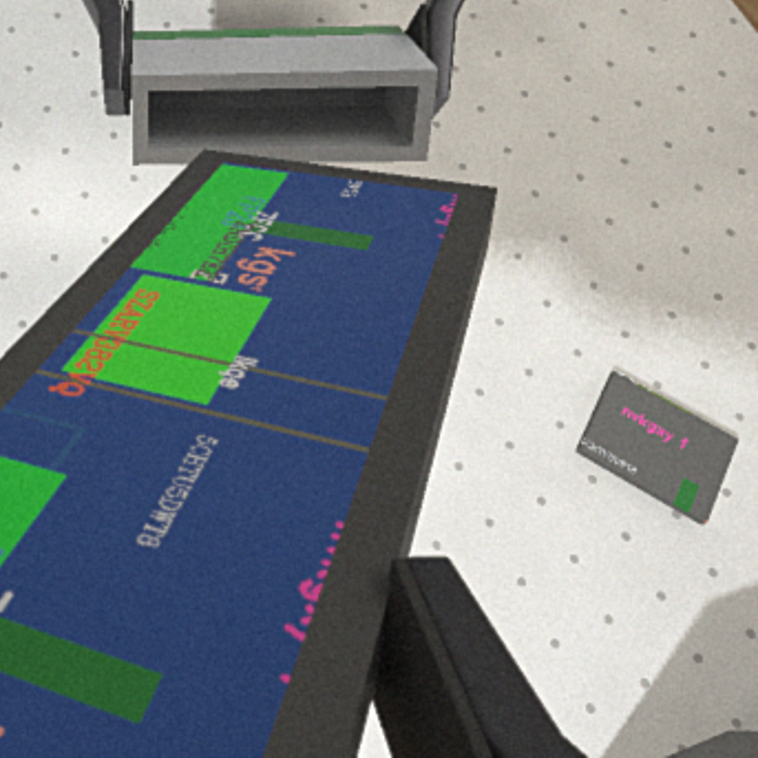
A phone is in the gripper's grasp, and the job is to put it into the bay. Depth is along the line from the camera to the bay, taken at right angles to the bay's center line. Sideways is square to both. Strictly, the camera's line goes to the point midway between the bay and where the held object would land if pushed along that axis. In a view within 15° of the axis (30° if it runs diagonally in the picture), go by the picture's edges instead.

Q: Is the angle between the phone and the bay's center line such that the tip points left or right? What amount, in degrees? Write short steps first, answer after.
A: Tip at (339, 196)
50 mm back along its center line: (257, 334)
If it were straight, that would be at (407, 349)
The difference has a component of 133.4 px left
At about 7.82 px/mm, that's 133.4 / 7.82 = 17.1 mm
Its back end leans asin(17.1 / 50) = 20° that way, so its tip points right
Final answer: Right, 20°
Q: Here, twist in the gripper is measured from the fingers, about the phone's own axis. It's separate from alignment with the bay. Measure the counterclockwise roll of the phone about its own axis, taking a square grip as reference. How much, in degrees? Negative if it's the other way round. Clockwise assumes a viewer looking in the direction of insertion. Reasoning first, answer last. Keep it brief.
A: Across its tip, its midline runs from (202, 176) to (492, 218)
Square in the fingers, that would run from (203, 170) to (491, 224)
So it's rolled about 3° counterclockwise
Final answer: +3
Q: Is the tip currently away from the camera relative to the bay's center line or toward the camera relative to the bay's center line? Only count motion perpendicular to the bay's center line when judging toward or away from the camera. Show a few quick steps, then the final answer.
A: Tip at (339, 196), bay at (280, 118)
Gap along the axis ≈ 24.7 mm
Pushed straight in, it lands at (317, 145)
Its miss has a component of 39.0 px away from the camera
Scale that way ≈ 4.85 px/mm
Offset = 39.0 / 4.85 = 8.0 mm
Final answer: Away
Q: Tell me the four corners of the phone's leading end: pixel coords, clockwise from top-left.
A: (203, 149), (497, 187), (488, 247), (202, 204)
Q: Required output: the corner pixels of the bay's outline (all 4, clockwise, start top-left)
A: (148, 91), (419, 85), (412, 146), (148, 150)
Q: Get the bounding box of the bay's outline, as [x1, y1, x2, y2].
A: [148, 85, 419, 150]
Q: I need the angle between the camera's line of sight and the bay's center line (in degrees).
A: 20°
